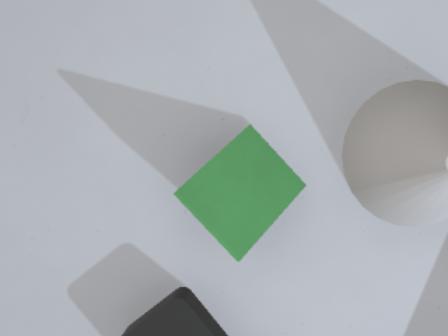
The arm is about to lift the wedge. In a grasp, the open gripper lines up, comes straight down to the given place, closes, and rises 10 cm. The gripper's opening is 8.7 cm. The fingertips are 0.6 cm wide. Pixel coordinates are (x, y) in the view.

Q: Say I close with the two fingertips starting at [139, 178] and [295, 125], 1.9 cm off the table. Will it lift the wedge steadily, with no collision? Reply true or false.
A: false
